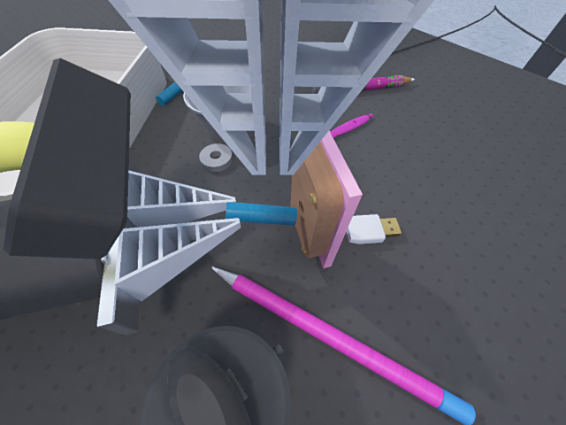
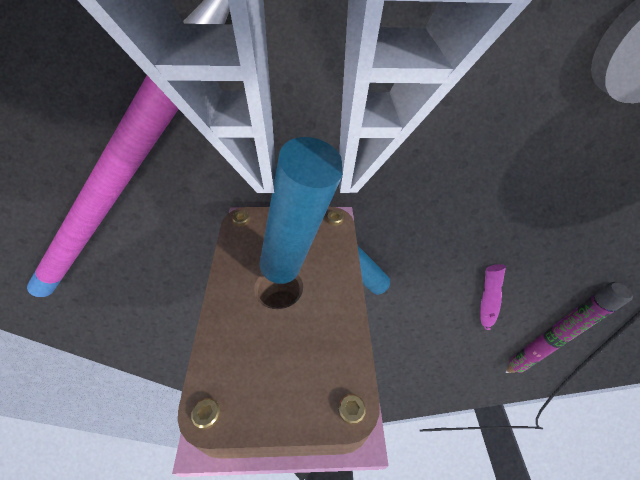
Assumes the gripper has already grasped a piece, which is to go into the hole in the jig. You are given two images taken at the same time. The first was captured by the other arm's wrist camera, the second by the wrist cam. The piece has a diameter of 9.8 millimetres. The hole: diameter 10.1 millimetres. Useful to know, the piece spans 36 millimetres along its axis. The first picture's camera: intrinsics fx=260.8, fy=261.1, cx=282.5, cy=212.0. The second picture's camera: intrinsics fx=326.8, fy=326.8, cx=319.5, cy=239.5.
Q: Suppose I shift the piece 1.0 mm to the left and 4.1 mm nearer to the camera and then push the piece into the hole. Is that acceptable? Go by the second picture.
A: No. Tilt the piece's tail end 9.9° to the left and 13.5° further from the camera, pivoting on its leading end. Then make that move, and slide it straight in.
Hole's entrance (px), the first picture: (301, 211)
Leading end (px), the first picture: (294, 216)
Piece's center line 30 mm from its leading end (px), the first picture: (238, 212)
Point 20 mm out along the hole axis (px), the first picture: (264, 219)
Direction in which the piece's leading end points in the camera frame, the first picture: [0.98, 0.08, 0.20]
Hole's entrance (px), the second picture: (278, 287)
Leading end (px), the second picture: (280, 264)
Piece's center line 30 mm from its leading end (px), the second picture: (303, 188)
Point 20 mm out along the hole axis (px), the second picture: (271, 231)
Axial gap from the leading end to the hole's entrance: 3.6 mm
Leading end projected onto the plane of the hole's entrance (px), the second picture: (281, 273)
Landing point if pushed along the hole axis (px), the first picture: (301, 215)
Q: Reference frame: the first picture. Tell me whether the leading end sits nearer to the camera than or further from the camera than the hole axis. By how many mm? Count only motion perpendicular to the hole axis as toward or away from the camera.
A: Further, 3.8 mm
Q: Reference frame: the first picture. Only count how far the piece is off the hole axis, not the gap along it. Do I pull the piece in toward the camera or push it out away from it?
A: Pull it in toward the camera, 3.8 mm.
